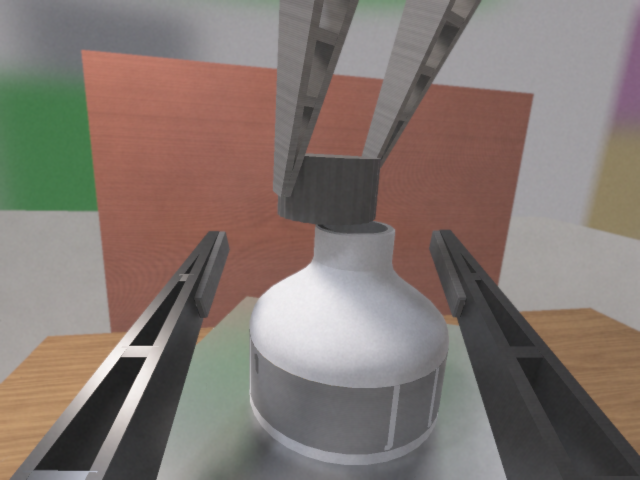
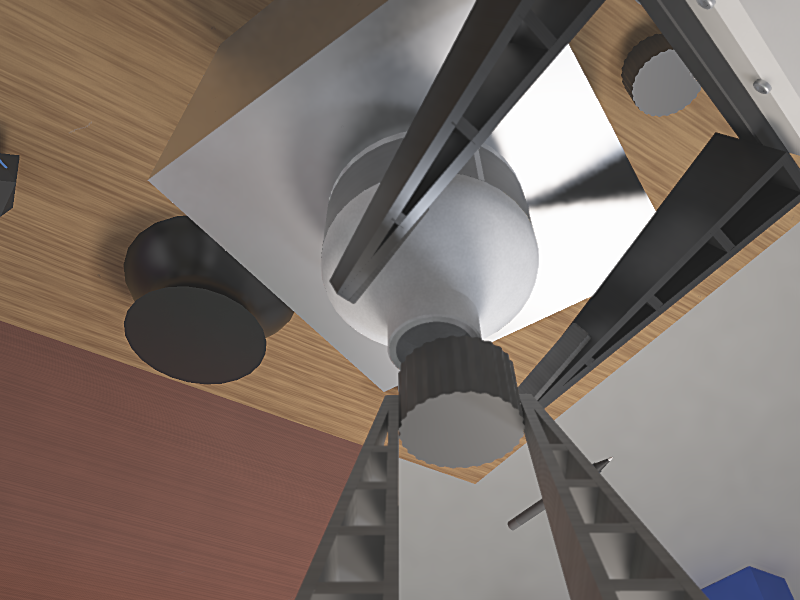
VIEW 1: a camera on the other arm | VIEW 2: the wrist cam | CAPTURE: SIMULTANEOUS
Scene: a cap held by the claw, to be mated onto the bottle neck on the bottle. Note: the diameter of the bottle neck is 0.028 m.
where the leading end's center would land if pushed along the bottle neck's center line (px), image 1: (326, 223)
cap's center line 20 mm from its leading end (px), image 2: (461, 431)
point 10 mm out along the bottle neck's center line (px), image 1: (357, 197)
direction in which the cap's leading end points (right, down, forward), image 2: [-0.01, -0.67, 0.75]
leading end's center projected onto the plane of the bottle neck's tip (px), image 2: (455, 368)
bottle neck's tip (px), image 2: (435, 349)
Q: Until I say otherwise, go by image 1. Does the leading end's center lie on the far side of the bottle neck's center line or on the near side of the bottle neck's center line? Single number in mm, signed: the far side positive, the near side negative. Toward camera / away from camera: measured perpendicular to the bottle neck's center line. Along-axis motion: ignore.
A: 1
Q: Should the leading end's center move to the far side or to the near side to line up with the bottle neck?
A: near side
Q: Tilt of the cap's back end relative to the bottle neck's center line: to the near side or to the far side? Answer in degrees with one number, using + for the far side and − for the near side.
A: 0
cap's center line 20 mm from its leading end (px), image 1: (329, 156)
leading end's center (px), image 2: (456, 376)
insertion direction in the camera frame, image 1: [-0.05, 0.97, 0.25]
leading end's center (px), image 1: (326, 214)
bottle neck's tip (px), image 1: (355, 225)
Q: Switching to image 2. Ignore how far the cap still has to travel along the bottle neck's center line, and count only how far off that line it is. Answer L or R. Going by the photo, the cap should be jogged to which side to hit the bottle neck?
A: L
